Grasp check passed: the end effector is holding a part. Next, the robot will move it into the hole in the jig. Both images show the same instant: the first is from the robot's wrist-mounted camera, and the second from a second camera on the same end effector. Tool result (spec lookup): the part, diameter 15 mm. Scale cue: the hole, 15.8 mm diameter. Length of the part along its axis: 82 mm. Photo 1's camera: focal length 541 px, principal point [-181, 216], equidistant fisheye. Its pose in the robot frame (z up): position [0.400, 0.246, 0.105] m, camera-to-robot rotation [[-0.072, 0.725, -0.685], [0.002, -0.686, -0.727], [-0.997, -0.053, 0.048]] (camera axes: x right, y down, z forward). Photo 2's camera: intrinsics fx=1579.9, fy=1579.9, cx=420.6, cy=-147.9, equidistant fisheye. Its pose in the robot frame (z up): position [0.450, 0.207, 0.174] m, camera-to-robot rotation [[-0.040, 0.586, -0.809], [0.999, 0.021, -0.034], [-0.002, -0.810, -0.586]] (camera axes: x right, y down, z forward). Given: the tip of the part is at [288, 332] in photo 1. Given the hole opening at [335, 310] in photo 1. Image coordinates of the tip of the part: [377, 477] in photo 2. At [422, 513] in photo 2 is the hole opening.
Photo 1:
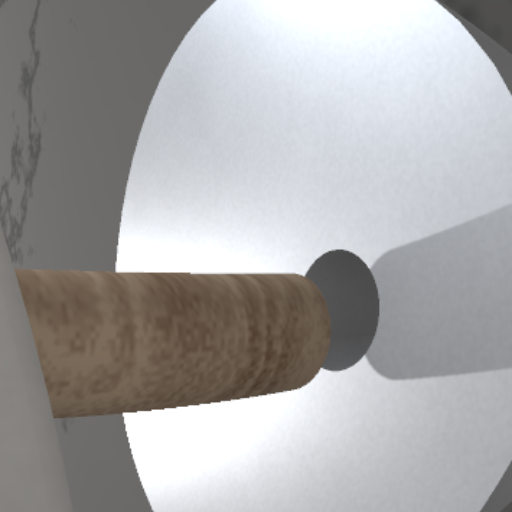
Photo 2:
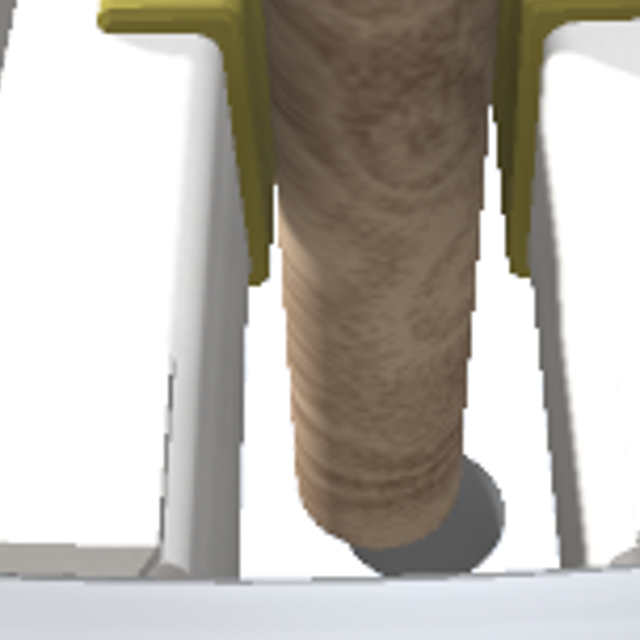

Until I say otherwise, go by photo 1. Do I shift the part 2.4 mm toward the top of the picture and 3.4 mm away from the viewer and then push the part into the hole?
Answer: No. That move goes the wrong way. Tilt the part's rear end 2.2° away from the viewer, pivoting on its leading end. Shift the part 2.4 mm toward the top of the picture and 3.4 mm toward the viewer. Then slide it straight in.
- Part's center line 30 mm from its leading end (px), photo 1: [106, 343]
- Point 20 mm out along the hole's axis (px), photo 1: [235, 315]
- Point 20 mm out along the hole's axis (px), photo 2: [422, 398]
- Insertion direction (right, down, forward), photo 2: [0.00, 0.81, 0.59]
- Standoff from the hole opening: 6.7 mm
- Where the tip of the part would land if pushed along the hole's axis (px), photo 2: [379, 513]
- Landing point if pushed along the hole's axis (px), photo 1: [318, 329]

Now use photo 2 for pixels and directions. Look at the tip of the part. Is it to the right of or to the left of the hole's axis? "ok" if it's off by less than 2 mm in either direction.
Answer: Left

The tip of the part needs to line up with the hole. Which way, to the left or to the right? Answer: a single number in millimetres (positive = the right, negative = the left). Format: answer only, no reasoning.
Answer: +4.1
